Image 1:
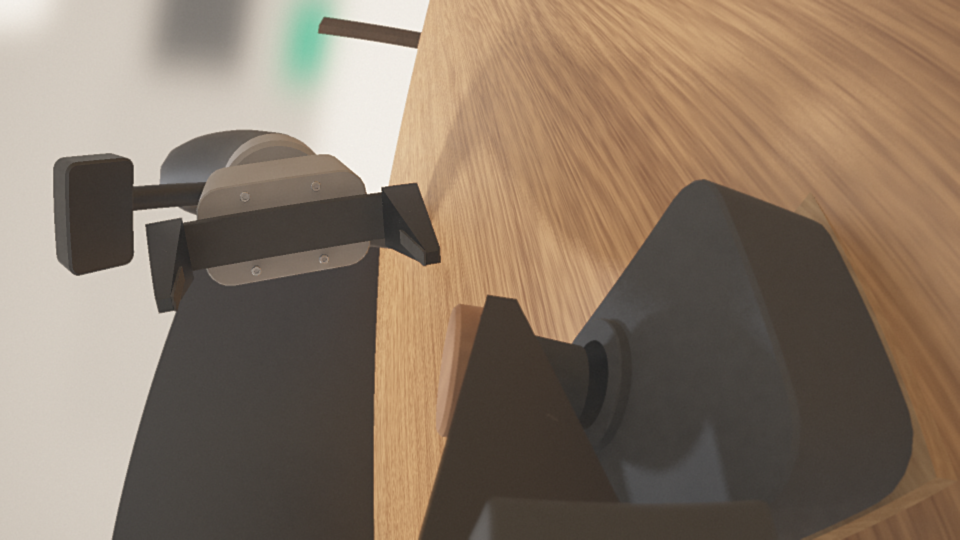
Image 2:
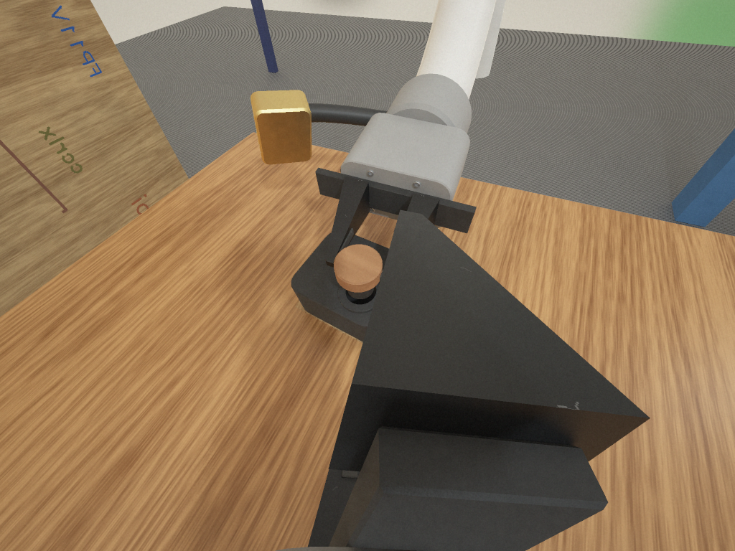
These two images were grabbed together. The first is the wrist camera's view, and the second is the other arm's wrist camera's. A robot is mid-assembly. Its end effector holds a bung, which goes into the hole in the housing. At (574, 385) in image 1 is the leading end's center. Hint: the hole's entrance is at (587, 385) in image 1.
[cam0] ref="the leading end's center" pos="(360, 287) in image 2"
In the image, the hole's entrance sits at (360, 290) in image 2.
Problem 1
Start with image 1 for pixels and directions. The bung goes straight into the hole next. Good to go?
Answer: Not yet. Tilt the bung's rear end 2.5° up in the image and 3.9° towards the camera, pivoting on its leading end. Move the bung 0.7 mm away from the camera. Then slide it straight in.
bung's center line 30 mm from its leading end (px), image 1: (448, 369)
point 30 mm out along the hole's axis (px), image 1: (465, 364)
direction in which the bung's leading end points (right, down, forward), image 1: [0.98, 0.15, 0.12]
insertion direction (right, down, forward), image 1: [0.96, 0.21, 0.18]
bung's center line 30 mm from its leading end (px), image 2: (357, 263)
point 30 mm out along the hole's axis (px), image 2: (355, 266)
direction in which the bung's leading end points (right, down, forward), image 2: [0.02, 0.51, 0.86]
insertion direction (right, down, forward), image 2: [0.09, 0.55, 0.83]
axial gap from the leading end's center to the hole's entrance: 3.6 mm
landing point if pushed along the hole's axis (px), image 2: (361, 289)
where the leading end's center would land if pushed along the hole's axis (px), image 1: (587, 387)

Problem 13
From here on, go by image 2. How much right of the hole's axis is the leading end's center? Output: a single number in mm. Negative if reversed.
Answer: +0.3

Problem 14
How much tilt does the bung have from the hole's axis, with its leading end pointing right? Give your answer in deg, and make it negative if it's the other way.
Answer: -3.4

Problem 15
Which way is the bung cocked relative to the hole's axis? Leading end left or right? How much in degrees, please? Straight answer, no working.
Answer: left, 3.4°
